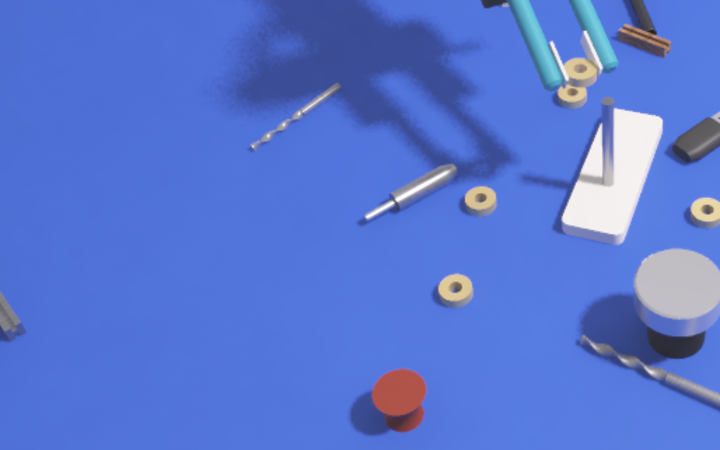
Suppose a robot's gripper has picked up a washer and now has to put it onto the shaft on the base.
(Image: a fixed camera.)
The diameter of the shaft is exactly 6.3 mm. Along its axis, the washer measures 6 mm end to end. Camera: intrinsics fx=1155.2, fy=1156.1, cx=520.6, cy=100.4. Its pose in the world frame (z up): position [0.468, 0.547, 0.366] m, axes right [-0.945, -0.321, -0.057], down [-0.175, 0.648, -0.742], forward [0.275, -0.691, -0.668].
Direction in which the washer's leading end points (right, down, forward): [0.02, 0.76, 0.65]

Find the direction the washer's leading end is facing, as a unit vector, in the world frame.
[0.03, 0.03, -1.00]
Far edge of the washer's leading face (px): x=579, y=66

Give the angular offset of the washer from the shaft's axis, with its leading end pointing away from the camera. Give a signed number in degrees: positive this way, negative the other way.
-1
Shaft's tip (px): x=607, y=101

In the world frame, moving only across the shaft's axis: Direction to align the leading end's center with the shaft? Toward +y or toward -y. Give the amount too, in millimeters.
0 mm
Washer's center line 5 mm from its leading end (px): x=580, y=69
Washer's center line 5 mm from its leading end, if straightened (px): x=579, y=69
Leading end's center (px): x=579, y=77

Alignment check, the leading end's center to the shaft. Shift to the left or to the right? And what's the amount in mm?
Right, 13 mm

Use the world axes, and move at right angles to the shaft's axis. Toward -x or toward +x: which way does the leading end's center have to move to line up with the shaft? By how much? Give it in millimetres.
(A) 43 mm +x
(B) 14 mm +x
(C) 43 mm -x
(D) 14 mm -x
D

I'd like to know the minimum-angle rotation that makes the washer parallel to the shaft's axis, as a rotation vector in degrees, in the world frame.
[-2, 2, 0]
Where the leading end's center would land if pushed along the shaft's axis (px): x=580, y=95

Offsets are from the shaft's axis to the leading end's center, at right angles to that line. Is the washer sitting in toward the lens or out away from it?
out

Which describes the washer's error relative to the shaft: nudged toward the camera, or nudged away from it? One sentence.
It's nudged away from the camera.
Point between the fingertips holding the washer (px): x=583, y=79
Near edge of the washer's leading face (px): x=580, y=88

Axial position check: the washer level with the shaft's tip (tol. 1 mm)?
No
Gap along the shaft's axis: 12 mm

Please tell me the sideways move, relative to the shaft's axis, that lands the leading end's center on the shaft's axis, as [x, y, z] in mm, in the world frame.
[-14.0, 0.3, 0.0]
